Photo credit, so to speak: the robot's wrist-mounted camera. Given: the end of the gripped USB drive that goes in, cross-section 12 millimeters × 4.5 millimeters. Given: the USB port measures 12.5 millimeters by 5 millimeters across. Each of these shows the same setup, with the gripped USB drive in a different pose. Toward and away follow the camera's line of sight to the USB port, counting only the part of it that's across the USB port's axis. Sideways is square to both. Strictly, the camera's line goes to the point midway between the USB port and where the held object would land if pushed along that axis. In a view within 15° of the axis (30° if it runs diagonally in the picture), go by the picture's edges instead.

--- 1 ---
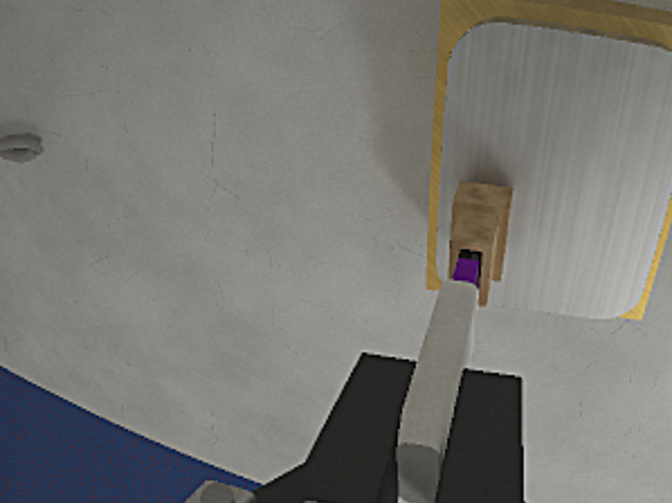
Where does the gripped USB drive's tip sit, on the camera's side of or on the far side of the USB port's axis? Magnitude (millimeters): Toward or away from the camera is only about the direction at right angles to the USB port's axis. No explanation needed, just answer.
0.0 mm
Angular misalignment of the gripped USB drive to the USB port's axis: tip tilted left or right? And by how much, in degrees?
0 deg
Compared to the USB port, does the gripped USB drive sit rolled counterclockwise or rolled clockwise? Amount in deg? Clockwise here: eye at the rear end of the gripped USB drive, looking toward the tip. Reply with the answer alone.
0 deg
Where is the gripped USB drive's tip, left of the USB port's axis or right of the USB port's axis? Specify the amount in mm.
0.0 mm

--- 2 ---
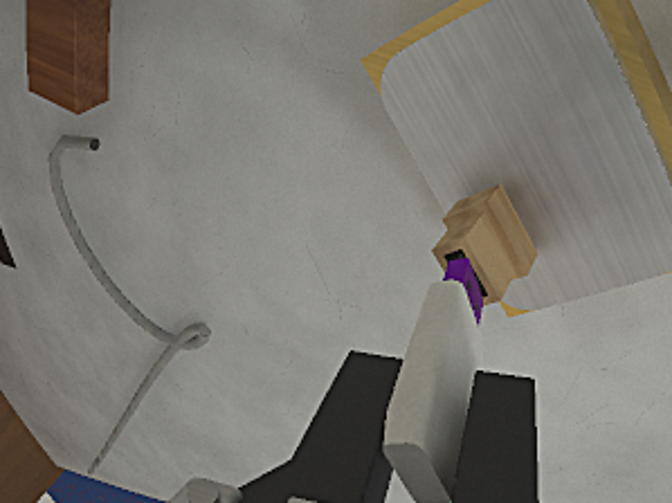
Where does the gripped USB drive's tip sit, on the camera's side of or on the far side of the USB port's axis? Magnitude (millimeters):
Camera's side, 1.3 mm
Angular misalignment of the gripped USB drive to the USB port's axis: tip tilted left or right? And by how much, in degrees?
Left, 11 deg
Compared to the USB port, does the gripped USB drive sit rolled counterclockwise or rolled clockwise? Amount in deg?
Clockwise, 15 deg
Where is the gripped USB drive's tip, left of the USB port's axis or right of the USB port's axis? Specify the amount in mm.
Right, 0.8 mm

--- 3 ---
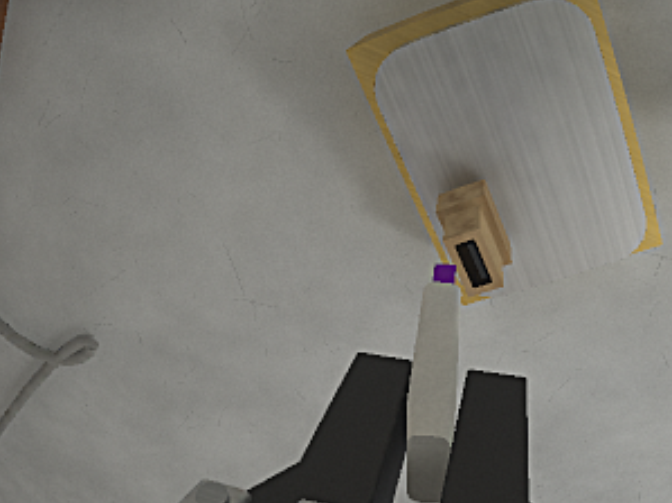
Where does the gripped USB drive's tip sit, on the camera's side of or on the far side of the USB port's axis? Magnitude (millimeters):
Camera's side, 0.6 mm
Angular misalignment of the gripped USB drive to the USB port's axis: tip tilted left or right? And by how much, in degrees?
0 deg
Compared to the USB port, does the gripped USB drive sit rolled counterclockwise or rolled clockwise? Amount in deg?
Clockwise, 25 deg
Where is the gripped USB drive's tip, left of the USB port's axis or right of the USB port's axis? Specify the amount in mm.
Left, 6.3 mm

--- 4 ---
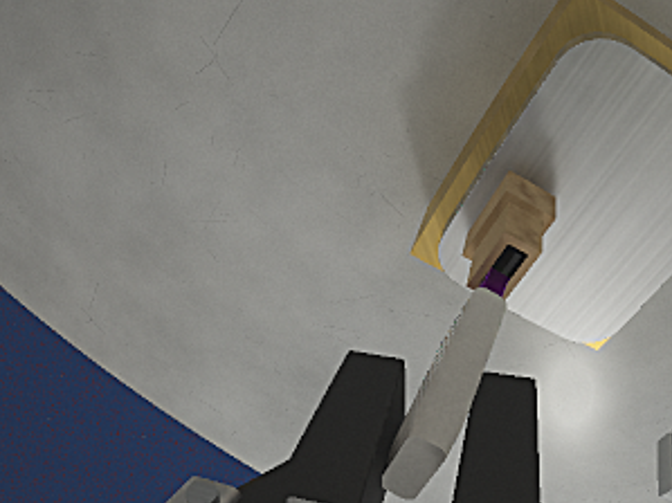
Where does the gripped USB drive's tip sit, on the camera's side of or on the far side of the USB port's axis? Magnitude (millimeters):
Far side, 5.0 mm
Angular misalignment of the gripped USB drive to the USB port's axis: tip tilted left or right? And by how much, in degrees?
Right, 8 deg
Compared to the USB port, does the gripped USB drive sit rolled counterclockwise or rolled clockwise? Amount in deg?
Counterclockwise, 3 deg
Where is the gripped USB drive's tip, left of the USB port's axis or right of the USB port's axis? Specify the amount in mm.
Left, 2.5 mm

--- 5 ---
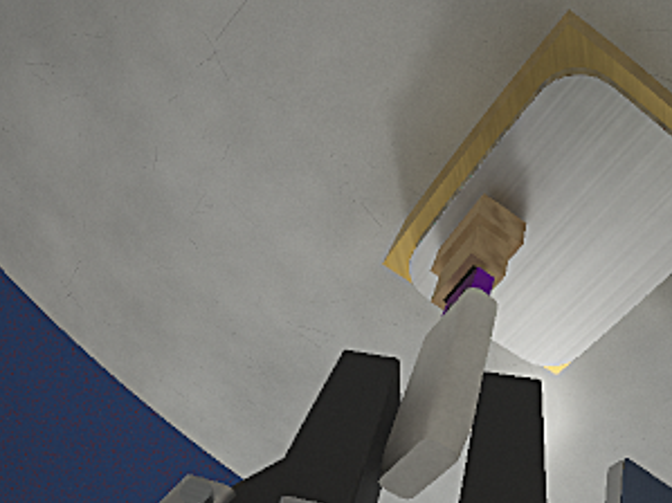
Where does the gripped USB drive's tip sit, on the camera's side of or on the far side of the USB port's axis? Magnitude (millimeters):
Camera's side, 1.7 mm
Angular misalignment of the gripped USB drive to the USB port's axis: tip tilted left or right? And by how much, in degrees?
Right, 1 deg
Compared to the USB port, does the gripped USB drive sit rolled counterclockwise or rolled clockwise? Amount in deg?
Clockwise, 1 deg
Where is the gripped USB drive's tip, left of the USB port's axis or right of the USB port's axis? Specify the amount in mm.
Right, 0.8 mm

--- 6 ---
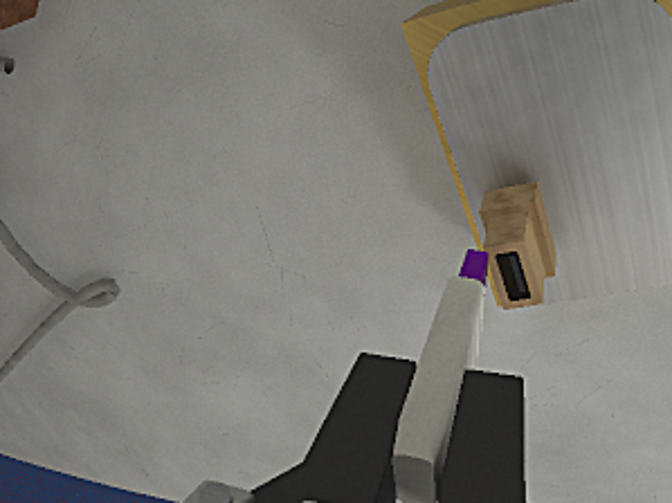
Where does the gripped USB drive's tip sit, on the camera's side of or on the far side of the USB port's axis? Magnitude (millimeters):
Camera's side, 1.2 mm
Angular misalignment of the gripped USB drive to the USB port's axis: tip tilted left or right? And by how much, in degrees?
Right, 3 deg
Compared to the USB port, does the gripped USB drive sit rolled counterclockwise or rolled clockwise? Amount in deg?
Clockwise, 21 deg
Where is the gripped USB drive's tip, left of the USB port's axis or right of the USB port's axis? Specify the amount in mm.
Left, 7.7 mm

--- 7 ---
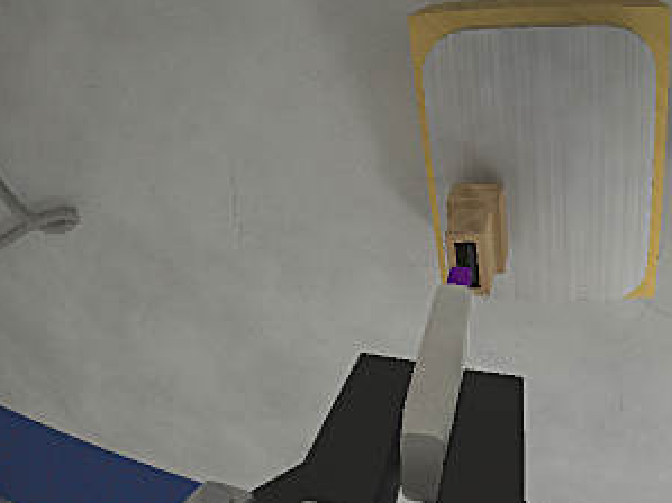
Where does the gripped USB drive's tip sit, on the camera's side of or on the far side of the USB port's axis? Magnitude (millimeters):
0.0 mm
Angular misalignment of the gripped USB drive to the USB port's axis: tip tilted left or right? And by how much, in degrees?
Left, 2 deg
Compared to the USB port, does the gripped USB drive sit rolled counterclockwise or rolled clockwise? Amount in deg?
Clockwise, 10 deg
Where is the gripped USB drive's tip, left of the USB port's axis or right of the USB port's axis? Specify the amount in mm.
Left, 0.1 mm

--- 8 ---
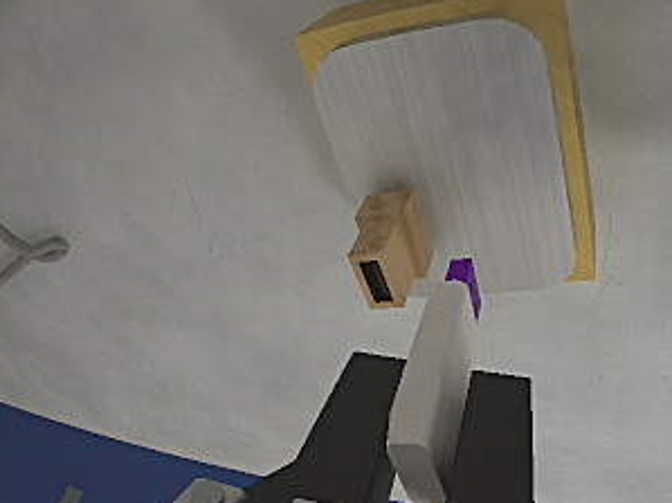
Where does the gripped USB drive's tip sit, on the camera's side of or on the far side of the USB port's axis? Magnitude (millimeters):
Camera's side, 14.0 mm
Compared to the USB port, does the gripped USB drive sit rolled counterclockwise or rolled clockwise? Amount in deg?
Clockwise, 2 deg
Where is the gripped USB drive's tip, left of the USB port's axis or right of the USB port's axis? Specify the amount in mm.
Right, 19.0 mm
